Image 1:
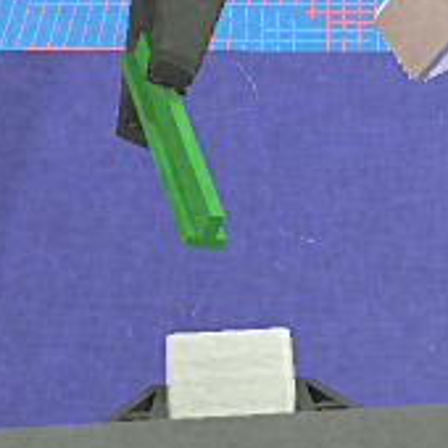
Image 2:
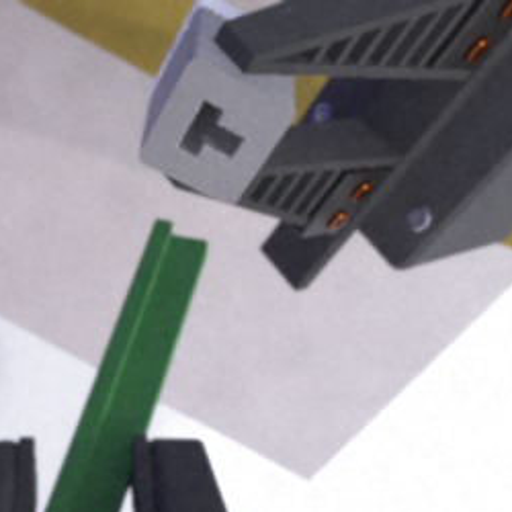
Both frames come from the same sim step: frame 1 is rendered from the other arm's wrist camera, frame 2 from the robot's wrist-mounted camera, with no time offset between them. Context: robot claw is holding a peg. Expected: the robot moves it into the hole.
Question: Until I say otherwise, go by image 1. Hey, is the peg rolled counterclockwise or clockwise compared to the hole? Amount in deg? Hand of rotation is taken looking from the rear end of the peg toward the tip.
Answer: Counterclockwise, 25.0 degrees
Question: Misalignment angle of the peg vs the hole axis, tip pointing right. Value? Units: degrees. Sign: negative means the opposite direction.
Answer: +13.1
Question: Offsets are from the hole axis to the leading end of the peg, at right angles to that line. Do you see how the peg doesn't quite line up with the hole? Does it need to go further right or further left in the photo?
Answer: It needs to go further right.
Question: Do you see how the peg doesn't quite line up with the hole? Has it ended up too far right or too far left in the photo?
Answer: It's ended up too far left.
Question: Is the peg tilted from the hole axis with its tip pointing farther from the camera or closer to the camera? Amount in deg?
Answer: Closer, 4.9 degrees
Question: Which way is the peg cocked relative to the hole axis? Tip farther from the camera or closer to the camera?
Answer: Closer
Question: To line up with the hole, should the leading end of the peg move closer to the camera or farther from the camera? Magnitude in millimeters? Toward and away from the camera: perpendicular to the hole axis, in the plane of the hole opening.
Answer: Closer, 2.4 mm
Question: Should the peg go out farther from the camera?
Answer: No
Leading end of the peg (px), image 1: x=210, y=232
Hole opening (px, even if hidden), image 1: x=229, y=363
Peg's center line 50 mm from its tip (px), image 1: x=143, y=51
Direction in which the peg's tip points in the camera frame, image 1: [0.28, 0.81, -0.52]
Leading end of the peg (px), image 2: x=181, y=243
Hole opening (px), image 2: x=213, y=136
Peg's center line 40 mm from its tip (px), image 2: x=92, y=492
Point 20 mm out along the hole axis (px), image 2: x=206, y=210
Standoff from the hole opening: 27.1 mm
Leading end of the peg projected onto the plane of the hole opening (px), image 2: x=193, y=140
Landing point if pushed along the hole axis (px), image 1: x=217, y=372
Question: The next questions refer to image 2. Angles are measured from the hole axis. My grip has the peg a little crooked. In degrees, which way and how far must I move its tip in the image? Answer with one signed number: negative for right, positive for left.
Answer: 9.7°
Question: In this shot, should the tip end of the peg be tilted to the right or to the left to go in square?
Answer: It should be tilted to the left.
